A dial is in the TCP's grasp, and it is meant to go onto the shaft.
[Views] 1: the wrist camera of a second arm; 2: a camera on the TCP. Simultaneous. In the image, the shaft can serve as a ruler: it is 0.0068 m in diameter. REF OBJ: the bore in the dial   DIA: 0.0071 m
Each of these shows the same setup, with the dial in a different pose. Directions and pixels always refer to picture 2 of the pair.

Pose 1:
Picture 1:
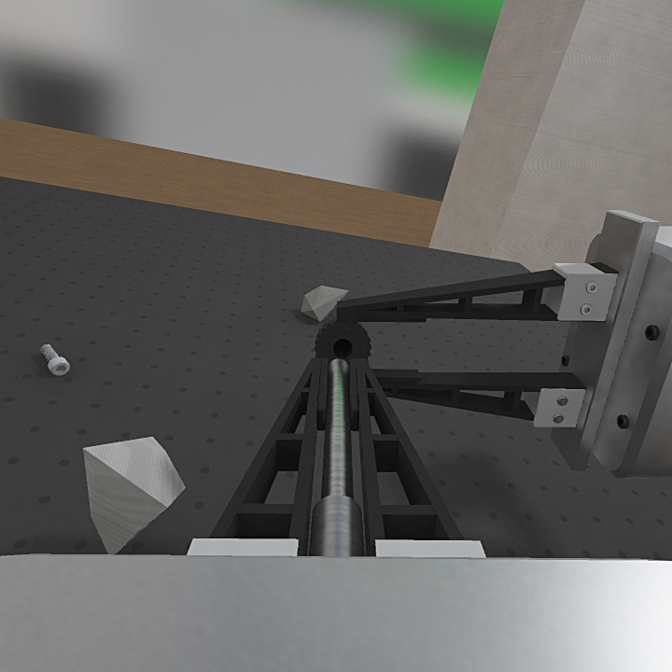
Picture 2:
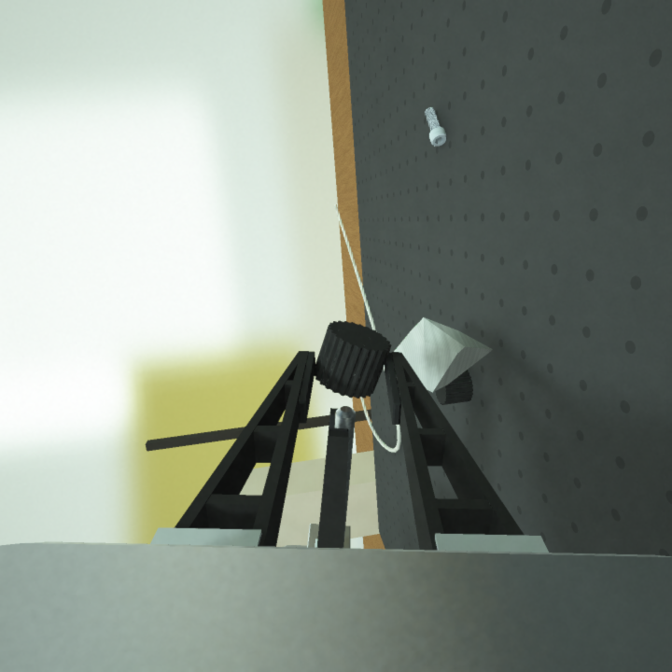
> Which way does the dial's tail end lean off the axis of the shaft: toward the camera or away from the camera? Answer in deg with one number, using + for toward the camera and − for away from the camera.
-1.3

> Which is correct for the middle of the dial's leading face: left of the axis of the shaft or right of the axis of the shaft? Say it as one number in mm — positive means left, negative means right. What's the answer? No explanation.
2
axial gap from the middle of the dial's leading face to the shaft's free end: 12 mm

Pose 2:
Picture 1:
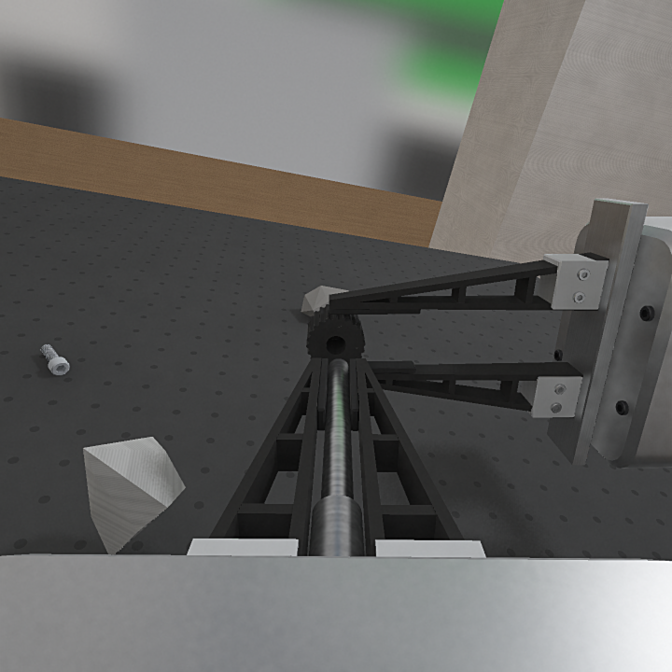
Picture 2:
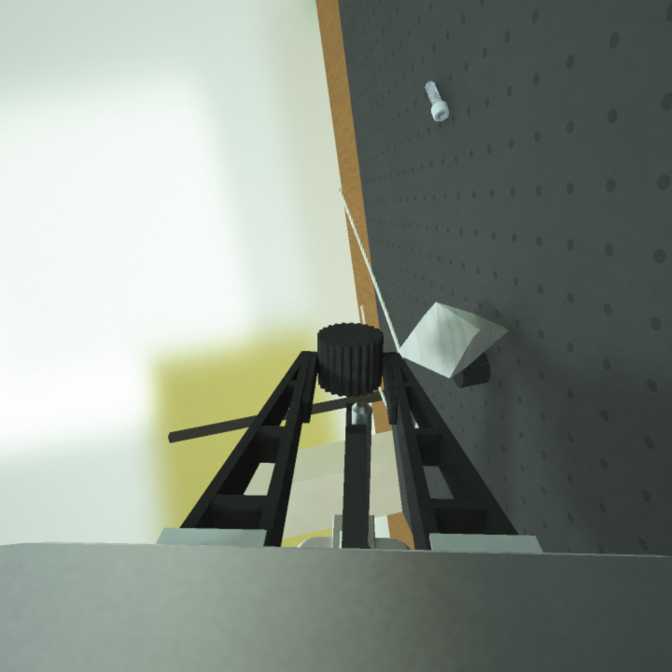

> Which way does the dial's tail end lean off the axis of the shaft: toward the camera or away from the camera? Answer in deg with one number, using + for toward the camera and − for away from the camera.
-2.2

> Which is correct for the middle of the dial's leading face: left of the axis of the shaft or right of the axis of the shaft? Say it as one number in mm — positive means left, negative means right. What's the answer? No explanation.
4
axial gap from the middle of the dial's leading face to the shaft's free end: 8 mm

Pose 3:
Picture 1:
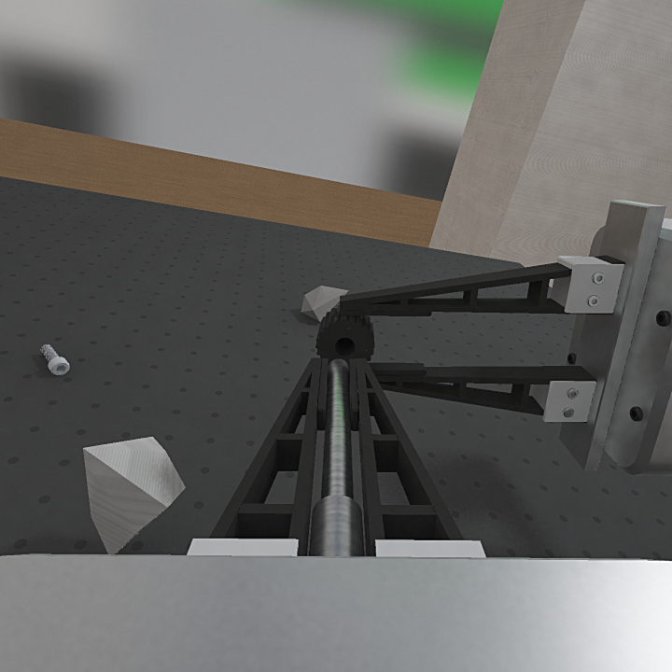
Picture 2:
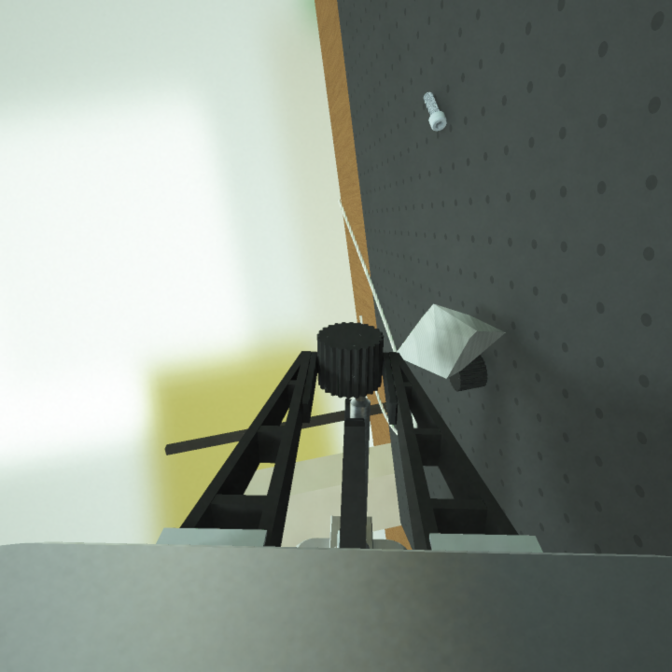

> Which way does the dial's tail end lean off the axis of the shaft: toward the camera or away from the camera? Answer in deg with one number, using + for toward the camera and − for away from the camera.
2.5

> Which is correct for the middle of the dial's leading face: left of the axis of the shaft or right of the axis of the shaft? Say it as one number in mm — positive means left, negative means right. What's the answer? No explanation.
4
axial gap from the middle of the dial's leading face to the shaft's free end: 8 mm

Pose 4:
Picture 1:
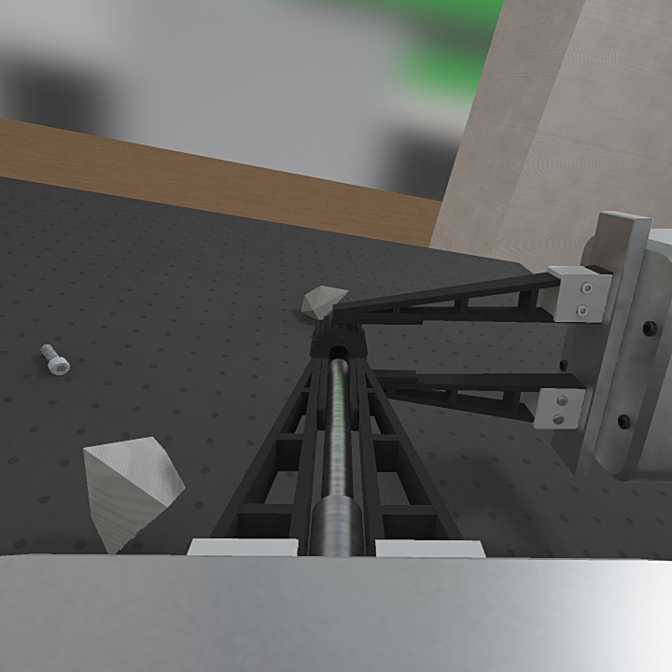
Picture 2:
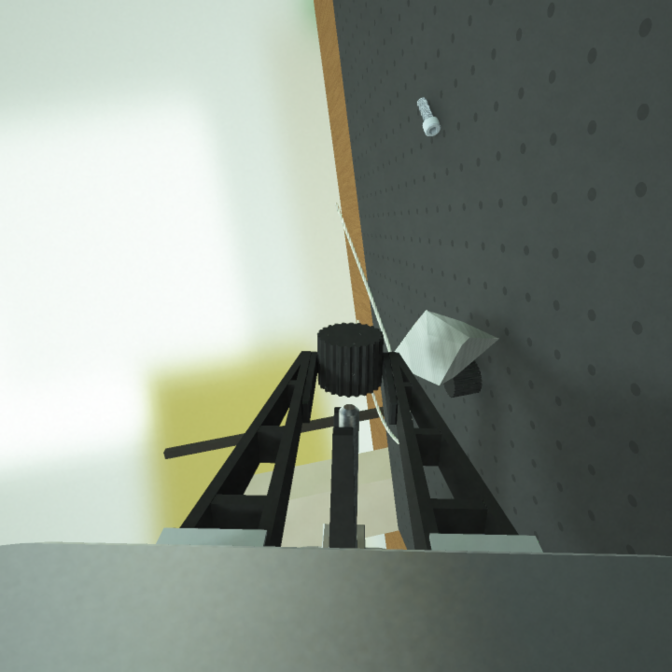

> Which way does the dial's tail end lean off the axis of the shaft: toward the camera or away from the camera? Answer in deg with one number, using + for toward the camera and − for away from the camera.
0.0

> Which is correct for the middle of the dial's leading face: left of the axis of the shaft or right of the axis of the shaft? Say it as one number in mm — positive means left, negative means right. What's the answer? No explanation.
0
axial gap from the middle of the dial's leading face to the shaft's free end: 10 mm

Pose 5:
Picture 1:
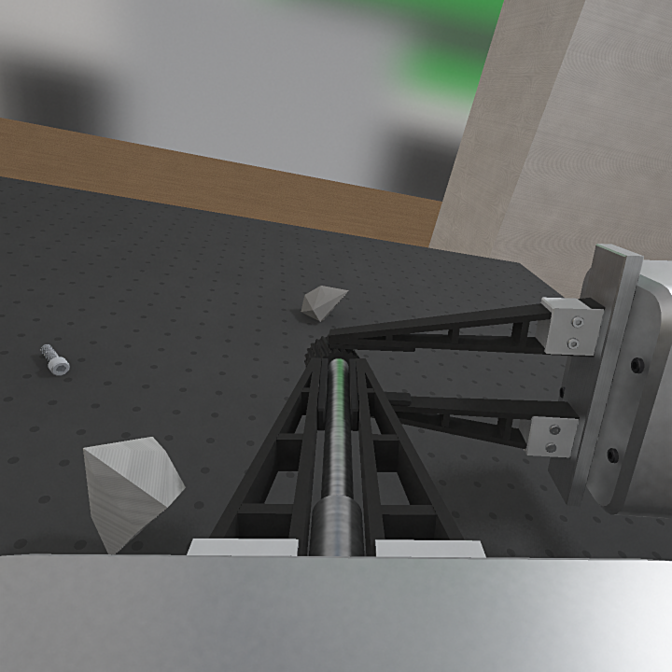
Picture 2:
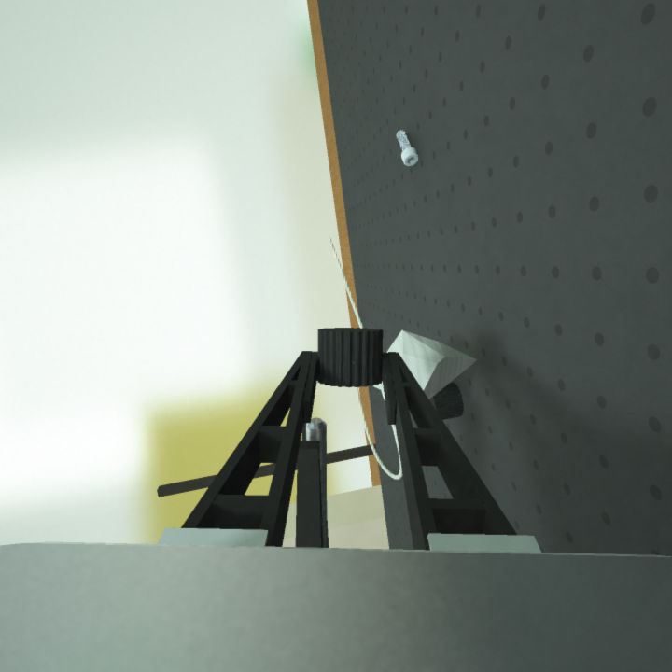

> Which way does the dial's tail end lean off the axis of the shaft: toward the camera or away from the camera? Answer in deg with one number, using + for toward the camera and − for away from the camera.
-13.3

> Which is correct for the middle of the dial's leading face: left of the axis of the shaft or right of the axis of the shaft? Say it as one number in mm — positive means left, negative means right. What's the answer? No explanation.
-11
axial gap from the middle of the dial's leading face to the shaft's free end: 14 mm
